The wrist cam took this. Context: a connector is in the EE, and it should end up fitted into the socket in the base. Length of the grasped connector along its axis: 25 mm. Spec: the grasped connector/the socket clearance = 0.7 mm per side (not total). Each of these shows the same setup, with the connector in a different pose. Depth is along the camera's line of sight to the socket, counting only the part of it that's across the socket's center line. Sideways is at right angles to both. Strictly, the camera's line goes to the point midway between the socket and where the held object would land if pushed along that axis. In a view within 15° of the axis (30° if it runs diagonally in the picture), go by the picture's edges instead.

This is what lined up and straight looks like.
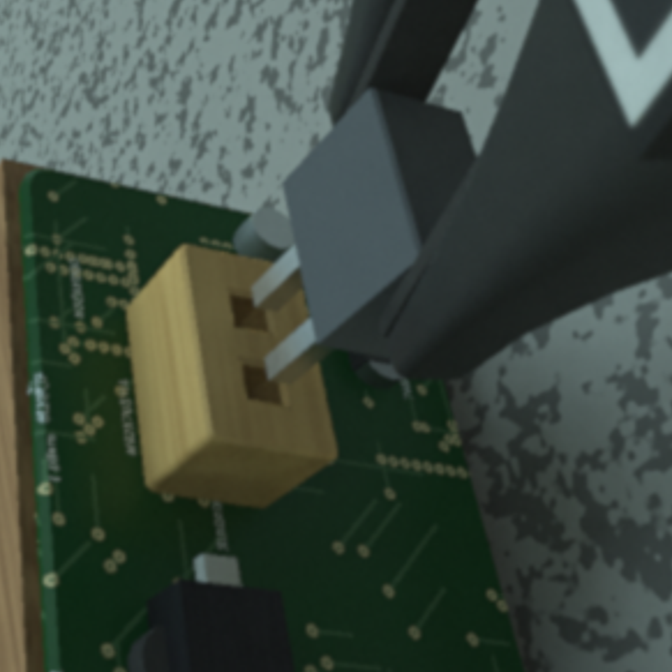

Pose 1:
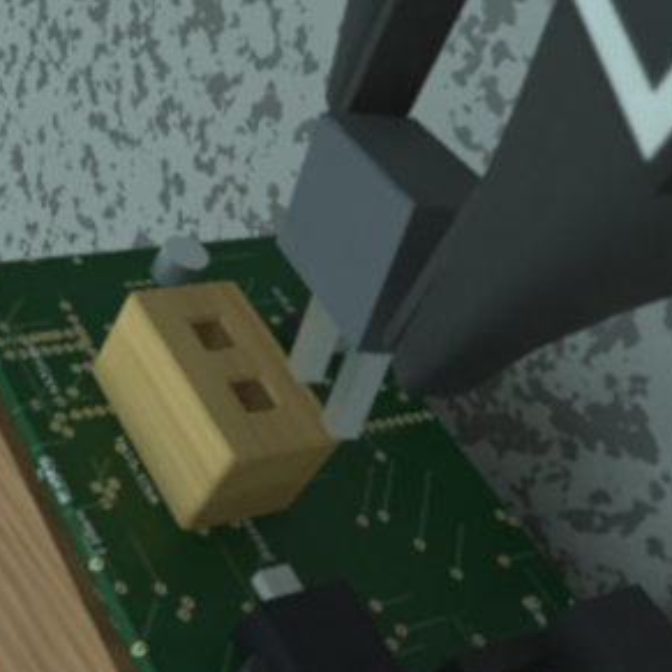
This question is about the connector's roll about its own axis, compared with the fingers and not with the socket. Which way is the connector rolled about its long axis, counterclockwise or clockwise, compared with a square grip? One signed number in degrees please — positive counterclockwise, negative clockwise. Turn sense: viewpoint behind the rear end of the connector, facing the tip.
3.7
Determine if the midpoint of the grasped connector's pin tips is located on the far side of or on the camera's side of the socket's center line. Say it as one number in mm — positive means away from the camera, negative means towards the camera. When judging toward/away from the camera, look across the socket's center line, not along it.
-6.2
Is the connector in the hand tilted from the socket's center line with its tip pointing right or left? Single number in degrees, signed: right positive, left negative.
12.2

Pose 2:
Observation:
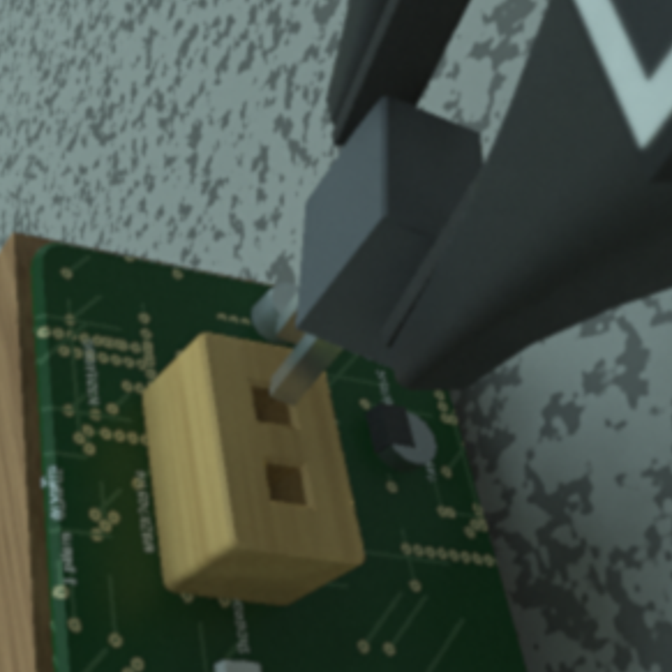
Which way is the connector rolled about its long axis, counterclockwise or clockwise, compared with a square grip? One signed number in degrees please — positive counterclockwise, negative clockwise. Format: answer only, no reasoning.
-18.8
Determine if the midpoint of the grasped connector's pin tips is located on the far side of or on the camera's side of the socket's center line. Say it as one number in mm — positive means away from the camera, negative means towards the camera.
4.0
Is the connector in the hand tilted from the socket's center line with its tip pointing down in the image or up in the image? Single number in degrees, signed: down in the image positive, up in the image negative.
8.4

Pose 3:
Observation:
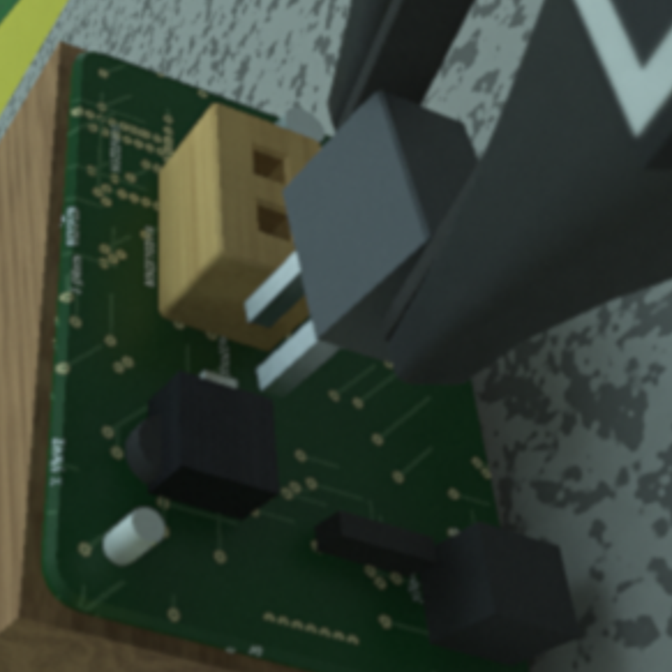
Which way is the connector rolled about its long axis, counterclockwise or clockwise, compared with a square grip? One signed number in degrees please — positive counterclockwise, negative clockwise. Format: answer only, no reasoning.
-4.5
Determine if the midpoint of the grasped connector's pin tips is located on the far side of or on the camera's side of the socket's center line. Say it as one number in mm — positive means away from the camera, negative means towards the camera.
-19.4
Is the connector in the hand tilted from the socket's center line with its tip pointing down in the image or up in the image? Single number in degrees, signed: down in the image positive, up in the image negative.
0.5
